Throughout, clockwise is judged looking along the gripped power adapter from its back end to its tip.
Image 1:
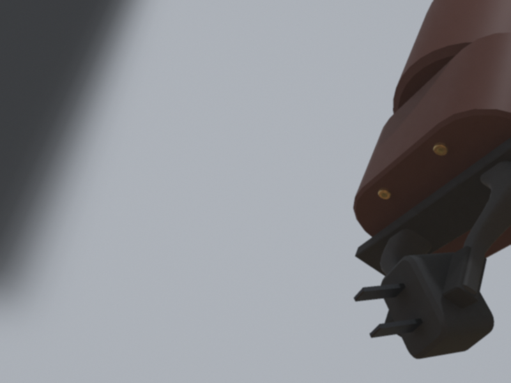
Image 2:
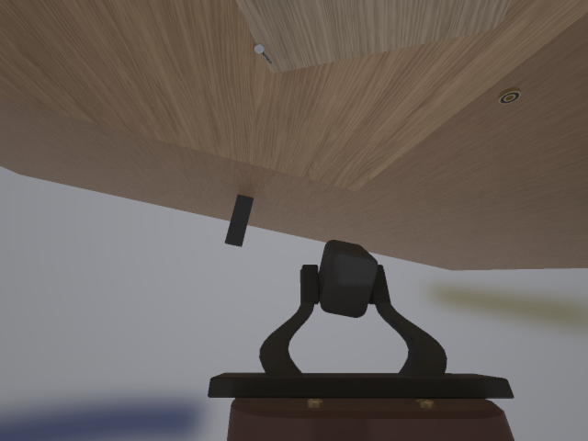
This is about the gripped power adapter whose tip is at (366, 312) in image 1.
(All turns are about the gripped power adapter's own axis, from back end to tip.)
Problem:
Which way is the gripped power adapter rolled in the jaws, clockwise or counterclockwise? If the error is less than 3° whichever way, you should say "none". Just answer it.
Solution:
clockwise
